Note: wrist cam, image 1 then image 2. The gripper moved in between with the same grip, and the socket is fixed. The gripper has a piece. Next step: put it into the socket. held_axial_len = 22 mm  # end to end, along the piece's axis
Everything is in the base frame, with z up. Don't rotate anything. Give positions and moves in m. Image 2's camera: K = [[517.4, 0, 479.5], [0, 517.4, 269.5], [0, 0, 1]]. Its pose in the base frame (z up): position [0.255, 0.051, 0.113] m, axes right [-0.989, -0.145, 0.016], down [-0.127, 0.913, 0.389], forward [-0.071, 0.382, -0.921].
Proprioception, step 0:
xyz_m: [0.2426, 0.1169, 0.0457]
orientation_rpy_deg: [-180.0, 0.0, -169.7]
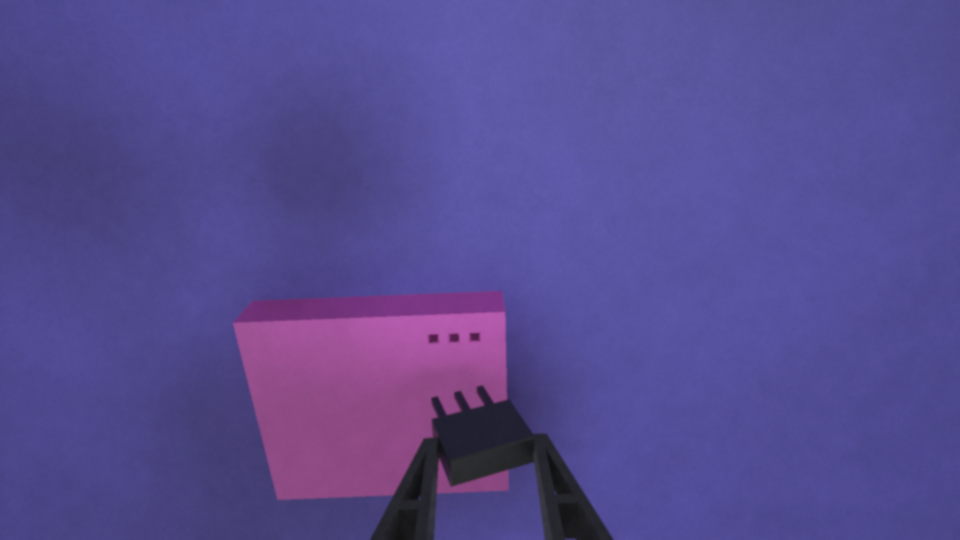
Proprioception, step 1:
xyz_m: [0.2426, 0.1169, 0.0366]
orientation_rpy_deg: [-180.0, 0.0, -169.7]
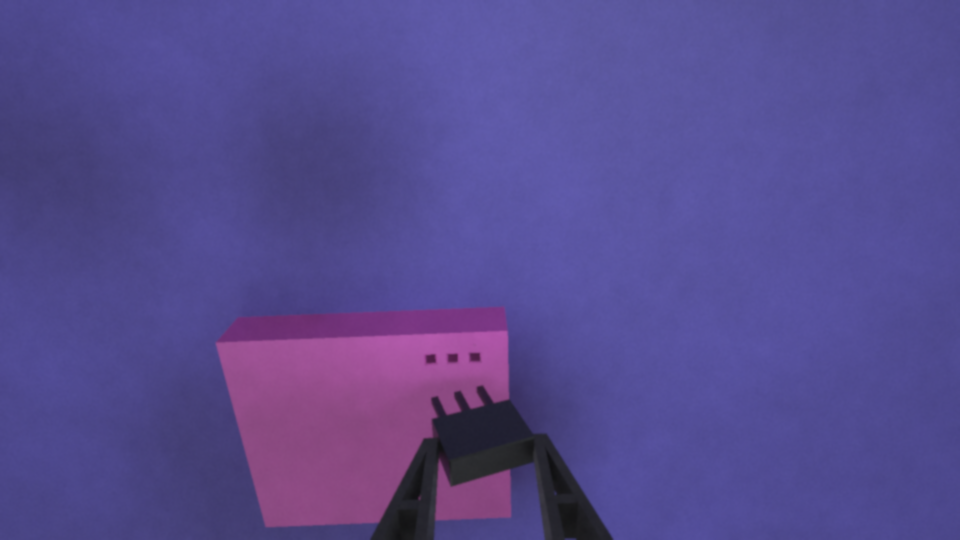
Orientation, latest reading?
[-180.0, 0.0, -169.7]

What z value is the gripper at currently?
0.0366 m

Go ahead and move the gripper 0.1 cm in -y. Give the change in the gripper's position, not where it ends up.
[0.0000, -0.0010, 0.0000]
